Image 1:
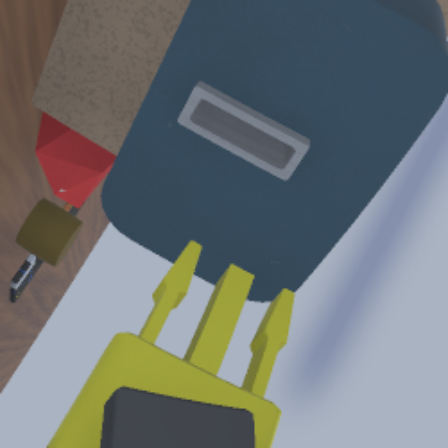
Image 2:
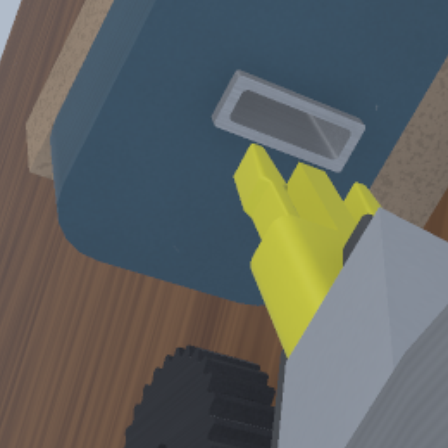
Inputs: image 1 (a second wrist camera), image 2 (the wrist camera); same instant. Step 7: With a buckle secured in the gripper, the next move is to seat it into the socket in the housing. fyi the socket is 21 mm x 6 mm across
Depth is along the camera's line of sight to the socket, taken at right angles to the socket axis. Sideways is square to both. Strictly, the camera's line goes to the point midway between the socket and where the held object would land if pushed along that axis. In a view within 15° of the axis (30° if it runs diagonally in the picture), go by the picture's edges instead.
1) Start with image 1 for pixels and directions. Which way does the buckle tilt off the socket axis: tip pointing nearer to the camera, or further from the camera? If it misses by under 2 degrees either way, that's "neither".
neither
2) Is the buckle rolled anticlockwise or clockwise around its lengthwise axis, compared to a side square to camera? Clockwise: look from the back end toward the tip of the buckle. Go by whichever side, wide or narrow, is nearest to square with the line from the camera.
clockwise
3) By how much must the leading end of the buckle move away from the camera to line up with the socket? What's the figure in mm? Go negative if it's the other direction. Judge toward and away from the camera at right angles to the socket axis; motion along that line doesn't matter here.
-4.8
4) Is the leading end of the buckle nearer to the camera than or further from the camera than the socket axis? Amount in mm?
further, 4.8 mm
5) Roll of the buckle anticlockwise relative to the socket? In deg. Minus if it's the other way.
0
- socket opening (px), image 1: (241, 134)
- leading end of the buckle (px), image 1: (236, 277)
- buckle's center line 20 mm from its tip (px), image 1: (196, 373)
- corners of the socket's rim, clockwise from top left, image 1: (200, 97), (297, 149), (282, 171), (187, 119)
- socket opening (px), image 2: (291, 125)
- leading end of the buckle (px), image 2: (301, 182)
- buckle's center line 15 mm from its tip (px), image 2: (333, 239)
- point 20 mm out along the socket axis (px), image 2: (324, 185)
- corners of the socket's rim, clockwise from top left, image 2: (244, 88), (353, 131), (336, 161), (227, 119)
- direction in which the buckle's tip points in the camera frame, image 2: [-0.29, -0.39, 0.87]
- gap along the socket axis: 31.0 mm
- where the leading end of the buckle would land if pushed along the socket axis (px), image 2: (252, 87)
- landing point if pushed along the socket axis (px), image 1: (276, 170)
